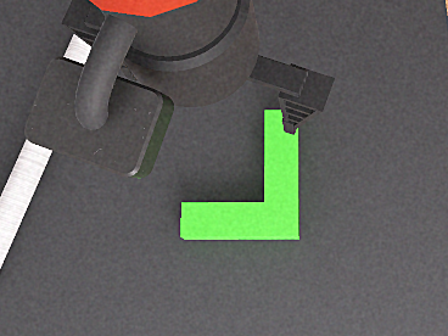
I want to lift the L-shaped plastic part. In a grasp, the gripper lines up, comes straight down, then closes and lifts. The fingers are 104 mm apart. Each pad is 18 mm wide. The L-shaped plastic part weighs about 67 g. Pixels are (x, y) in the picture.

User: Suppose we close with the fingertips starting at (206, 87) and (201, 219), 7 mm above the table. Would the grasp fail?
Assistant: Yes
